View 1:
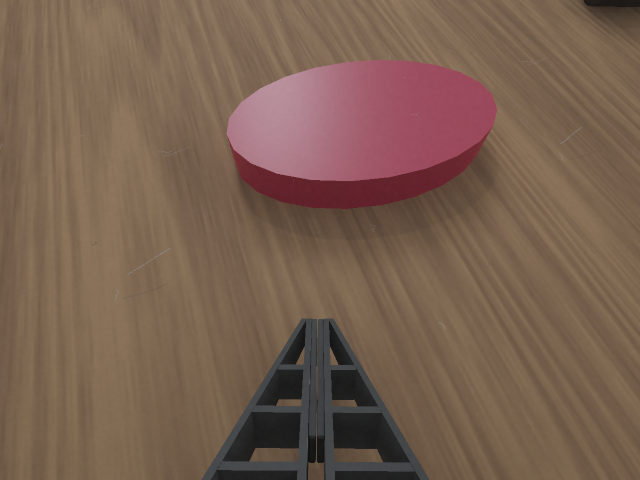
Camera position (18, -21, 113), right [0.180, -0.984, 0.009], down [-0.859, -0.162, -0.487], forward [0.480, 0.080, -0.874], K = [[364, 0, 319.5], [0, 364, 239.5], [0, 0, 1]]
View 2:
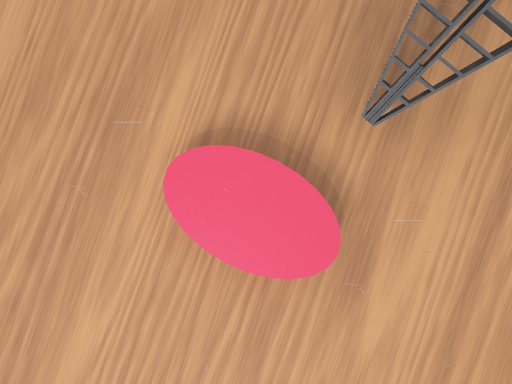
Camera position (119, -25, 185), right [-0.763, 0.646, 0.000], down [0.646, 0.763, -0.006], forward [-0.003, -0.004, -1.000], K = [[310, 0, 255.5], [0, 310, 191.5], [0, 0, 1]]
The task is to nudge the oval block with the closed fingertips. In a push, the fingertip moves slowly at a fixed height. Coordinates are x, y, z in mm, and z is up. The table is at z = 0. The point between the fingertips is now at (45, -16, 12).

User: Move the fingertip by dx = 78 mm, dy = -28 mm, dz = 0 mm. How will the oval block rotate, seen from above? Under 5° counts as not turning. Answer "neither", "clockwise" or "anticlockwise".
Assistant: anticlockwise
